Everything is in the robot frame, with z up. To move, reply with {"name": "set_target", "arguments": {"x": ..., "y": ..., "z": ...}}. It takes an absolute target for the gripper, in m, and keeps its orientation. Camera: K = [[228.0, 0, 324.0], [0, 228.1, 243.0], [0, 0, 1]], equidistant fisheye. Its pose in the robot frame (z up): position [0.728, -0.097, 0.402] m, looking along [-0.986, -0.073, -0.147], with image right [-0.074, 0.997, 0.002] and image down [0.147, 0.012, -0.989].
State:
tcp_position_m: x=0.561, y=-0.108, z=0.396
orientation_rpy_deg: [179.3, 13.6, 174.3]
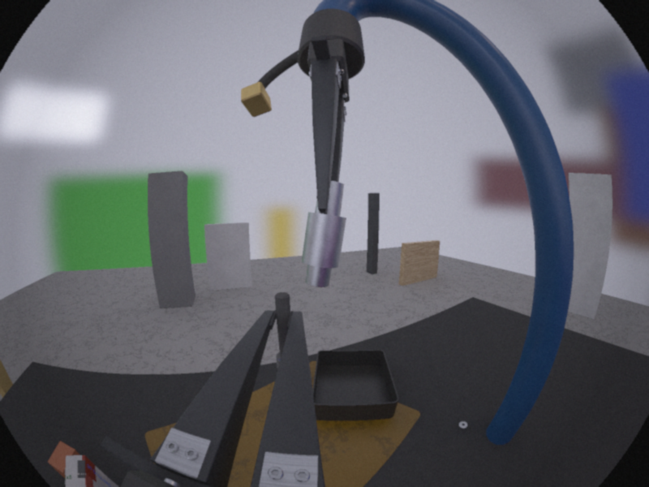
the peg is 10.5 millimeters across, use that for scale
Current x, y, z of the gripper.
x=0.561, y=-0.108, z=0.396
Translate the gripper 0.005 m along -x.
{"name": "set_target", "arguments": {"x": 0.556, "y": -0.108, "z": 0.396}}
